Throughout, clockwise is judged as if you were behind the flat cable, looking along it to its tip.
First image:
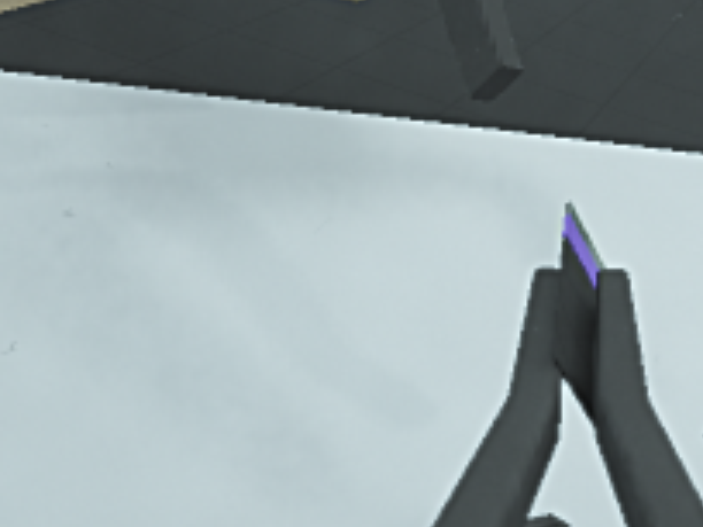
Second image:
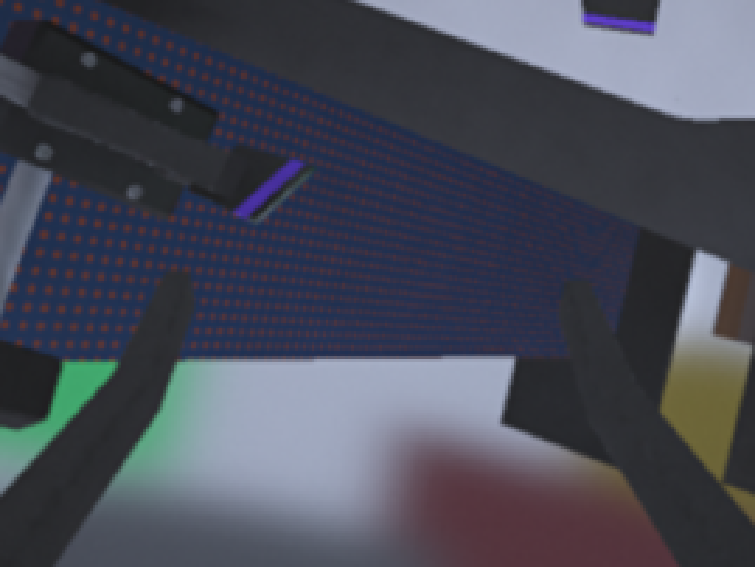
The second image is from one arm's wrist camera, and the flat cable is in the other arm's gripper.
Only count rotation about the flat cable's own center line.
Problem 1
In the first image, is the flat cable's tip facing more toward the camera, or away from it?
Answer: away
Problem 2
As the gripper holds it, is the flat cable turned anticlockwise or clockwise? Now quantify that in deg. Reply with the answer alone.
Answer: anticlockwise, 25°
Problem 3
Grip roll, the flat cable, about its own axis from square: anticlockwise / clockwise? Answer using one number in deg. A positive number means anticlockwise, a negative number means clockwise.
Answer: 25
